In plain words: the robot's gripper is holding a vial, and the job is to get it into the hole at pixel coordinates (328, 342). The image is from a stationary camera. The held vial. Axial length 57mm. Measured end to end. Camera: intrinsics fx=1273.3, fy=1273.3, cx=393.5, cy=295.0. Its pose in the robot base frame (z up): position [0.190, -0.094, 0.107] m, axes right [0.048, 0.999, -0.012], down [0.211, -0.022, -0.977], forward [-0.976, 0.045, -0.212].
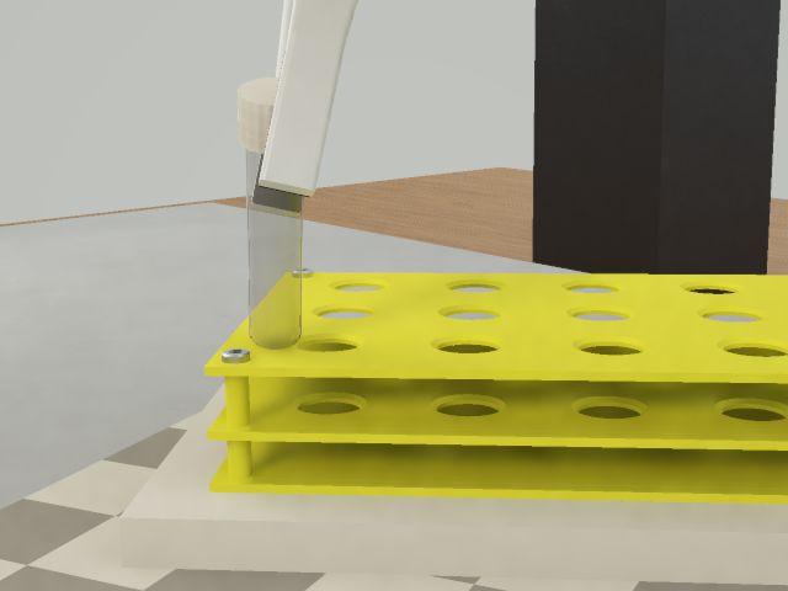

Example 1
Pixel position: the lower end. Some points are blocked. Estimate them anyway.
(275, 336)
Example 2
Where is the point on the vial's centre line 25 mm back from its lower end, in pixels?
(274, 235)
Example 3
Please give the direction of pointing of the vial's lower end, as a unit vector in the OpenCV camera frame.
[-0.05, 0.85, 0.52]
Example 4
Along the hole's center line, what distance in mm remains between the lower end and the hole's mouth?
1.9 mm
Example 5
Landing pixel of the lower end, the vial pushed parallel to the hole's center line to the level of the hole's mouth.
(275, 344)
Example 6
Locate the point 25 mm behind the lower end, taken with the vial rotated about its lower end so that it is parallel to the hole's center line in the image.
(271, 222)
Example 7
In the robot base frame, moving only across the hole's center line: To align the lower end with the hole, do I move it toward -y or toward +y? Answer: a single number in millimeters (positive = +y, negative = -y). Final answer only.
11.4
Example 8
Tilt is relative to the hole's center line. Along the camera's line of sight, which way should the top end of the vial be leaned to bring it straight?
Away from the camera
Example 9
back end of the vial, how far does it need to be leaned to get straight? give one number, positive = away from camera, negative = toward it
+19.4°
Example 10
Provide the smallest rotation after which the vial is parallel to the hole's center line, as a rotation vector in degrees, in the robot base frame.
[2, -19, 0]
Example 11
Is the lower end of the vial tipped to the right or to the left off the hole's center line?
left
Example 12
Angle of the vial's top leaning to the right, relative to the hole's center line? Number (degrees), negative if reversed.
1.7
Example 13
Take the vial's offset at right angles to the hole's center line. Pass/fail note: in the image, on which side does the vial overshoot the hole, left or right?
Left
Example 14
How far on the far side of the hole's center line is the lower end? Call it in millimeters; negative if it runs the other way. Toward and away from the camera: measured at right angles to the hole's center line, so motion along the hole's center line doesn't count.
-0.7
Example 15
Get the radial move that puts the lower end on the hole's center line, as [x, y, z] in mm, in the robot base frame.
[-1.1, 11.4, 0.0]
